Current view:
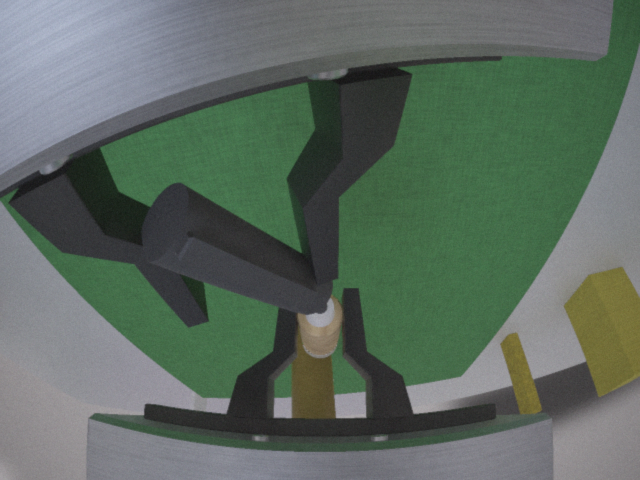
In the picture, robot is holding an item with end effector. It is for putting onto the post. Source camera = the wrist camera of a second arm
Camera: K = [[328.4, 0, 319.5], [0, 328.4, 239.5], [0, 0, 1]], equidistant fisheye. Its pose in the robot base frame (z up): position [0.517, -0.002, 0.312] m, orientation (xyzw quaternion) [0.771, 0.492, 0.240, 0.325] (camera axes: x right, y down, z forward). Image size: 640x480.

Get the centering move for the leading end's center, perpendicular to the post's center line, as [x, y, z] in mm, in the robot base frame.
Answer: [1.0, 2.7, -0.8]
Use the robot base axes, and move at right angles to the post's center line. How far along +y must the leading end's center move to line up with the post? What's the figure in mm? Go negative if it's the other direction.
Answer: 2.7
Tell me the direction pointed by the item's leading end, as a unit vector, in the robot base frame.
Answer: [0.96, 0.15, -0.25]
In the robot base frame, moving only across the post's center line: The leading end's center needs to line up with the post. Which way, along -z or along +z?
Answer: -z
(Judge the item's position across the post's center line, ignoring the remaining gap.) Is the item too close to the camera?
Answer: Yes.
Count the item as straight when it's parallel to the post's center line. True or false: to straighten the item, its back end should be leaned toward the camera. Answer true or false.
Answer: false
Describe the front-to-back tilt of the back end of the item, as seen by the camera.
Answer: Leaning toward the camera
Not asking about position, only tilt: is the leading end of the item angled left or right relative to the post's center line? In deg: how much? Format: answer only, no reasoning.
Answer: 30.9 deg right
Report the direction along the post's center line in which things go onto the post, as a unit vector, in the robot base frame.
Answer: [0.90, -0.38, -0.22]
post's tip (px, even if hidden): (320, 301)
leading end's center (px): (309, 288)
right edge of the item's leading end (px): (333, 283)
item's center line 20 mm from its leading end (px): (264, 268)
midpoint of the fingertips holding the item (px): (257, 285)
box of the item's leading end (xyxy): [288, 263, 333, 315]
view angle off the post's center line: 18.8 deg
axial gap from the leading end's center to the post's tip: 14.3 mm
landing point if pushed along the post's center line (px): (311, 304)
